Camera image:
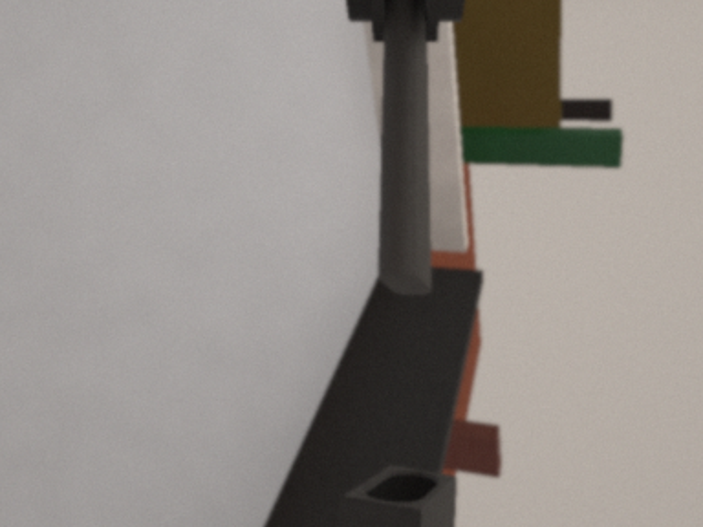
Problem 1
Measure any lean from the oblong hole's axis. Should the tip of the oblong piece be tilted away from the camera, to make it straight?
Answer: Yes
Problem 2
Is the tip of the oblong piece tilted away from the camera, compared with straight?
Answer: No
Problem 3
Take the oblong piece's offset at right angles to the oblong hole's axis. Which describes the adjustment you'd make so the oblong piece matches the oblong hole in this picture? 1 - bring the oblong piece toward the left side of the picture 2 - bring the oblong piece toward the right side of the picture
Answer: 2
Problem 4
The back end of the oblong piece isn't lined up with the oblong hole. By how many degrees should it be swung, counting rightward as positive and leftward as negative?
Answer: +4°
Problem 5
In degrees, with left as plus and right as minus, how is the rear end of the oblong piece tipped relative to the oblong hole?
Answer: +4°
